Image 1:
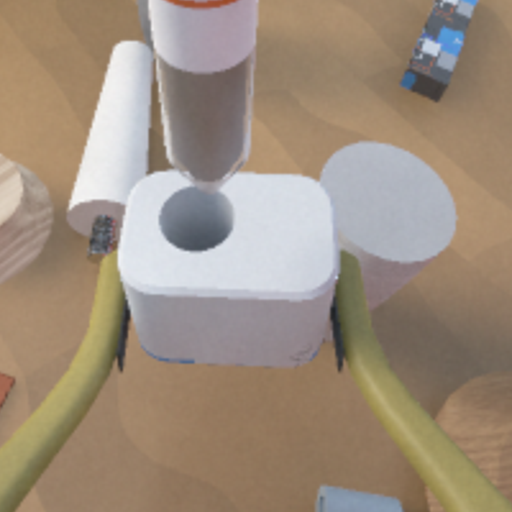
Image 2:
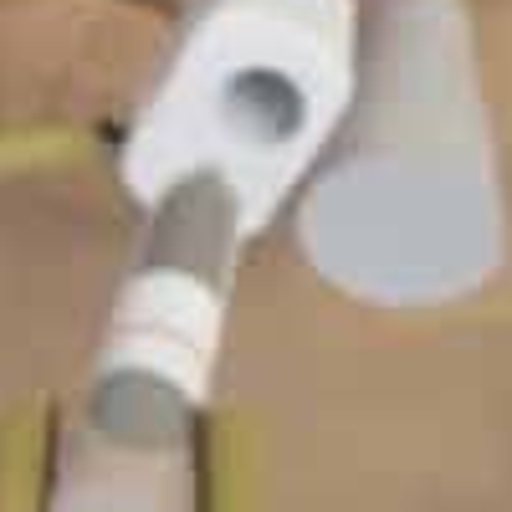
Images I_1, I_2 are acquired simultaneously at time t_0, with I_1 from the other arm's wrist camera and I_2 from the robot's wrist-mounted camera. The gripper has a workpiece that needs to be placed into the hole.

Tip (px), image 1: (209, 186)
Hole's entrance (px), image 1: (197, 217)
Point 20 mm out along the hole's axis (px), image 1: (191, 150)
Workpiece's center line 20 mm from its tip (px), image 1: (206, 106)
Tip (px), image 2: (211, 168)
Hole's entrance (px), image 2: (260, 107)
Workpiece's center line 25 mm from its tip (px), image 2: (181, 272)
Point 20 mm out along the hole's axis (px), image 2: (249, 178)
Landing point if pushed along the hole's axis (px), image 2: (224, 109)
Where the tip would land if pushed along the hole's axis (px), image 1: (212, 240)
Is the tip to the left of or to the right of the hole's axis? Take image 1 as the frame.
Right
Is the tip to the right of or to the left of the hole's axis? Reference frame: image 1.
Right
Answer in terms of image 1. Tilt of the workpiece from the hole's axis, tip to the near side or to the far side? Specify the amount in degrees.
Far side, 2°
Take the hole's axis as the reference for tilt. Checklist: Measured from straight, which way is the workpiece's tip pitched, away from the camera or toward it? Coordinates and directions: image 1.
The tip is pitched 2° away from the camera.
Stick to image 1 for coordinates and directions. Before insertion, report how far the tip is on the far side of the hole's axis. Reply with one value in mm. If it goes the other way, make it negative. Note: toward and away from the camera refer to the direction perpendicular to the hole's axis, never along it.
-5
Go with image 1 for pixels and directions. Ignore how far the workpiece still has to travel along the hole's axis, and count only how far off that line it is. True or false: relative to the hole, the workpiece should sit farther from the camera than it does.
True
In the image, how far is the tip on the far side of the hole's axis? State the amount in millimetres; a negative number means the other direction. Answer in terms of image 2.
1
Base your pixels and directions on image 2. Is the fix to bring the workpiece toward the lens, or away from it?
Toward the lens, 1 mm.
